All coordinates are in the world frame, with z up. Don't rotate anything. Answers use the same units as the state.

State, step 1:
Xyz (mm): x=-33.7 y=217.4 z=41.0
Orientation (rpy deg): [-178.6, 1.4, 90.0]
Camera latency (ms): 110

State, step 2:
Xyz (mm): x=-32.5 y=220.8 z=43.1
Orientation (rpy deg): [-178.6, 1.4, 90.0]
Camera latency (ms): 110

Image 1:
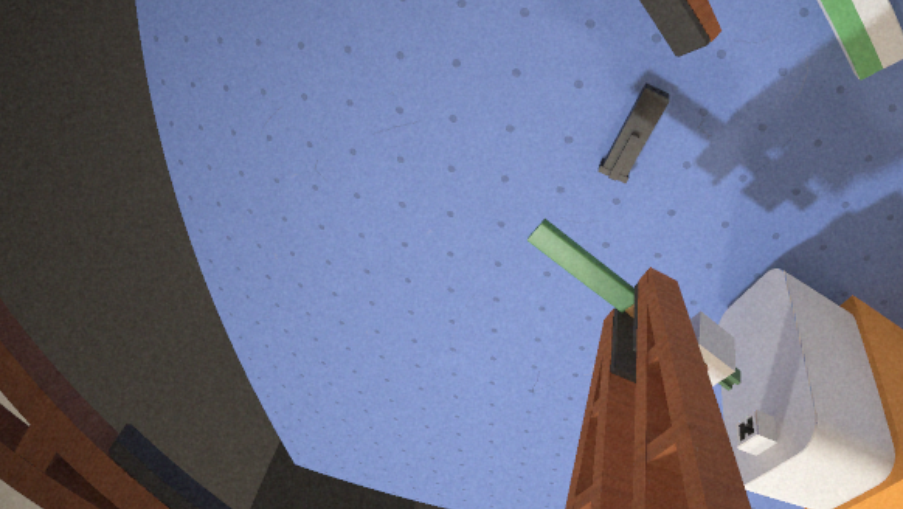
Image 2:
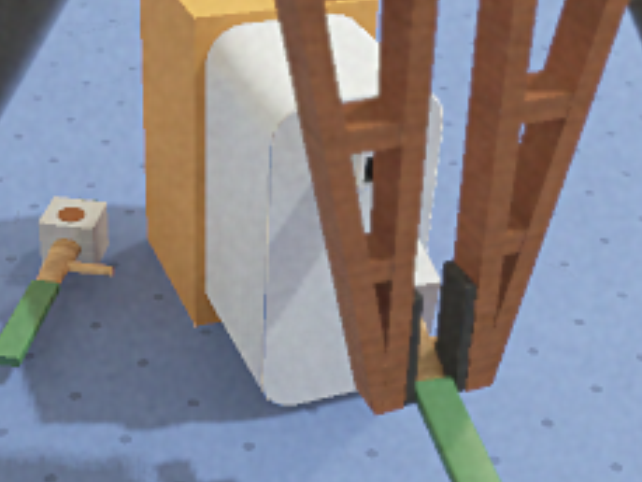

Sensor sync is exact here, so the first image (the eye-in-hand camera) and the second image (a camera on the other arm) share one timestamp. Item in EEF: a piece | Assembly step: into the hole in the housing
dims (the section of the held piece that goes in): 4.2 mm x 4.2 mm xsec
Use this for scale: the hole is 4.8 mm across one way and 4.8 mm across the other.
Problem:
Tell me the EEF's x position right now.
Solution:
-32.5
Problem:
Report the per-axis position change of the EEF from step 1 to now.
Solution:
x=1.2 y=3.4 z=2.1
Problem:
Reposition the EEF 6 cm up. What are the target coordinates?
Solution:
x=-32.5 y=220.8 z=103.1
